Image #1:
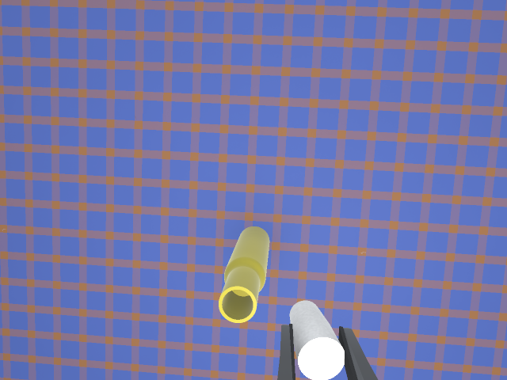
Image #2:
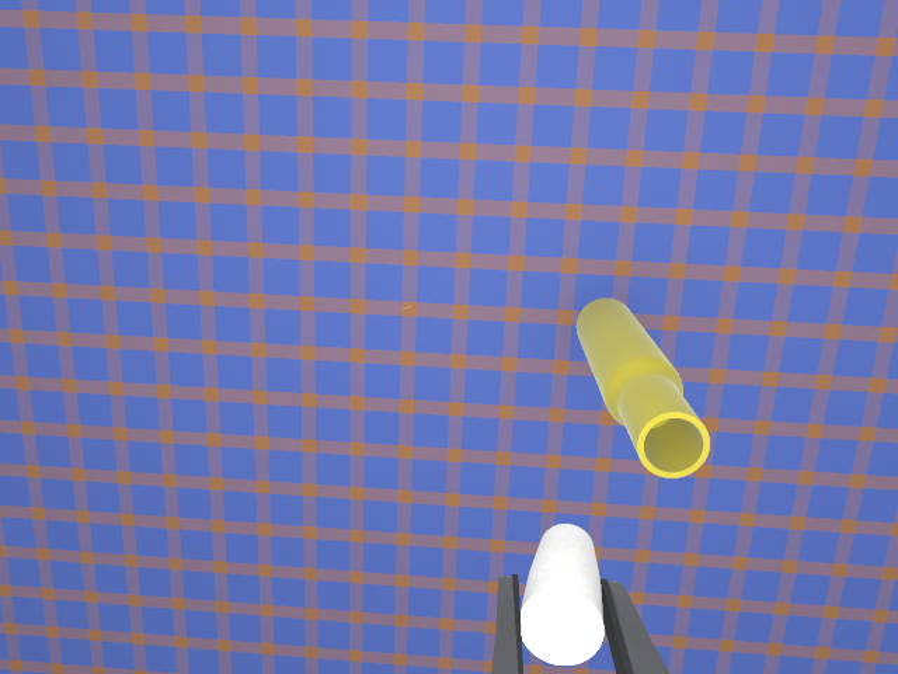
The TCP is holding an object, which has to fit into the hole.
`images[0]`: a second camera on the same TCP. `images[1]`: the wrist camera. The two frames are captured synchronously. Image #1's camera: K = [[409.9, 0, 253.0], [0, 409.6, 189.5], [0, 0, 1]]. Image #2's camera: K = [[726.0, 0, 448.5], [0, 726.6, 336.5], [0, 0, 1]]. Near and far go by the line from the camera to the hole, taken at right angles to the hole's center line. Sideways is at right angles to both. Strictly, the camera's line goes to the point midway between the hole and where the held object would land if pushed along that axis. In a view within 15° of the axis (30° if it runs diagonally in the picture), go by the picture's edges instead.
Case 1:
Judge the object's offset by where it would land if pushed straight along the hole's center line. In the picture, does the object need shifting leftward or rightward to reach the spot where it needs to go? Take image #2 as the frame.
It needs shifting rightward.
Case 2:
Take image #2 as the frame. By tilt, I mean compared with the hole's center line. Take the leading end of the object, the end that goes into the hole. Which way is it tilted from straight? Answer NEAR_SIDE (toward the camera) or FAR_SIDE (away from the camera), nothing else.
FAR_SIDE
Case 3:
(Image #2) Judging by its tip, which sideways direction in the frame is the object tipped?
Right
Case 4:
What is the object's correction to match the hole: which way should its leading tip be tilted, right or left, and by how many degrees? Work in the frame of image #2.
Left, 6 degrees
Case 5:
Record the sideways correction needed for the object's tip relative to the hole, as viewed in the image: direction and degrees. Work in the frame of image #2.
Left, 6°
